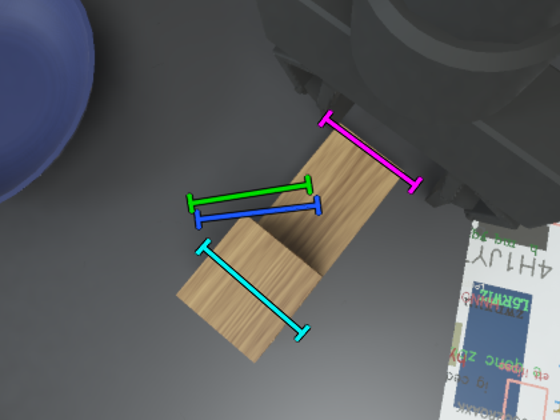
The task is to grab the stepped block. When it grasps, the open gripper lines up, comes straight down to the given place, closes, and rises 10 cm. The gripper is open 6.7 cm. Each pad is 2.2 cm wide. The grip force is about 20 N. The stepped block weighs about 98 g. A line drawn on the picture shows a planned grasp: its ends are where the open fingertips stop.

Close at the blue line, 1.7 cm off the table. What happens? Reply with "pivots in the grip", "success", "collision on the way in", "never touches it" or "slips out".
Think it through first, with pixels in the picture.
Open fingertips: (197, 219) and (317, 205)
Way in: clear.
The fingers overlap it by 3.8 cm from their tips.
They meet a corner or a slope.
That's too steep for friction to hold.
Answer: slips out
